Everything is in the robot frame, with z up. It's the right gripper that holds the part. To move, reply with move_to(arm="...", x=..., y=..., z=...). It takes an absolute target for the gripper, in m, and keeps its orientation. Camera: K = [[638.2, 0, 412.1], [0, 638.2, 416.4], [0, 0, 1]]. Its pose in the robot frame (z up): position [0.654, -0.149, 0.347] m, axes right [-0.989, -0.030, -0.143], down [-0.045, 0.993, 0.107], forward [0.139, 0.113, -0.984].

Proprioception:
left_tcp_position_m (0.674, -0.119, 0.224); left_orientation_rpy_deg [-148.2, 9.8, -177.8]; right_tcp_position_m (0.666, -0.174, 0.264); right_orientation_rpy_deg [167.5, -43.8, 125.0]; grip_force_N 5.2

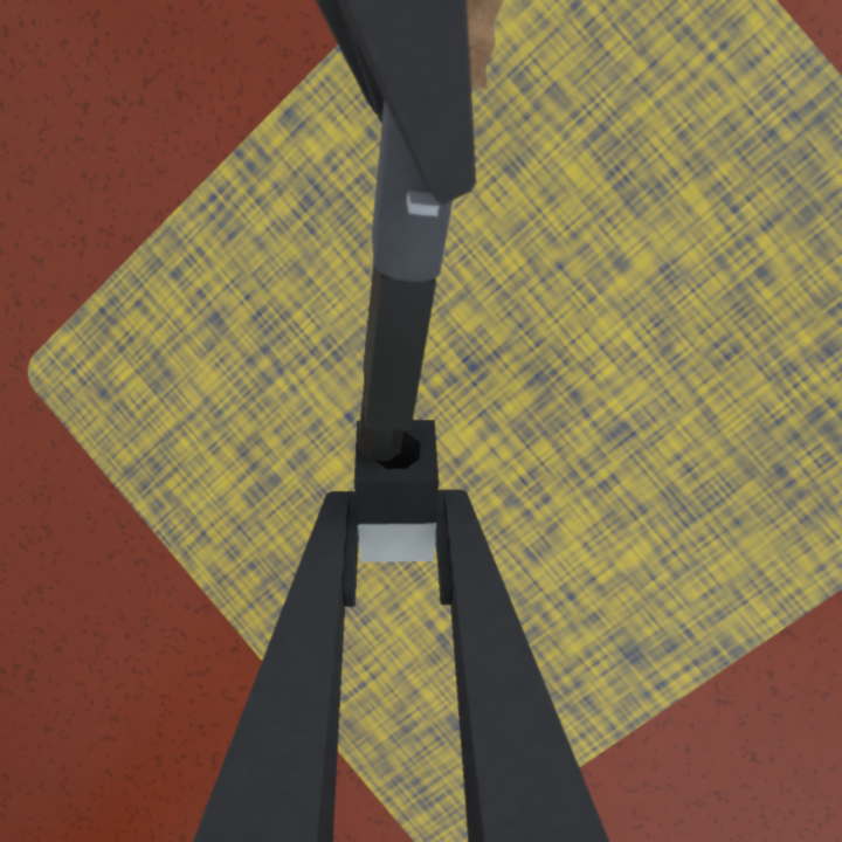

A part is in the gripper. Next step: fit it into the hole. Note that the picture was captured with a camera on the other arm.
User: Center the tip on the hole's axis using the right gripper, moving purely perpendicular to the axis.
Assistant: move_to(arm="right", x=0.663, y=-0.174, z=0.264)
